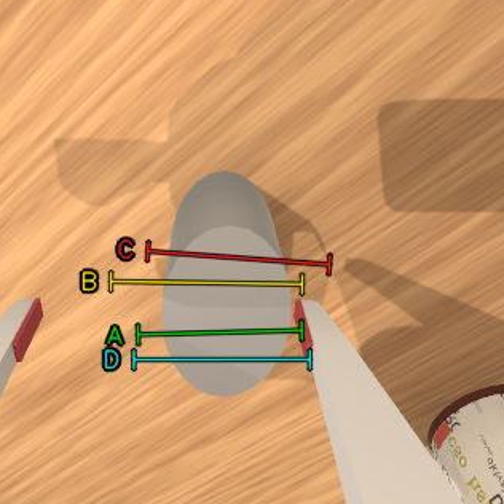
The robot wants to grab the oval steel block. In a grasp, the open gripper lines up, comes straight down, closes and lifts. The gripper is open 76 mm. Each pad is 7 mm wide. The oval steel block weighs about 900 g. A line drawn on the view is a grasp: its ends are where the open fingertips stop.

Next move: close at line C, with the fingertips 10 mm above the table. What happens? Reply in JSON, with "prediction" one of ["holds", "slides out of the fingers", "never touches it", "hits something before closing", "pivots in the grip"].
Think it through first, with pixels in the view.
Open fingertips: [147, 251] and [329, 264]
Way in: clear.
The fingers overlap it by 31 mm from their tips.
Width at the pads: 45 mm
Once gripped, the pads press on it about 5° from head-on.
Weight: about 900 g
Center of mass: [224, 282], 5 mm horizontally from the middle of where it's gripped
The pads can hold that.
Answer: {"prediction": "holds"}
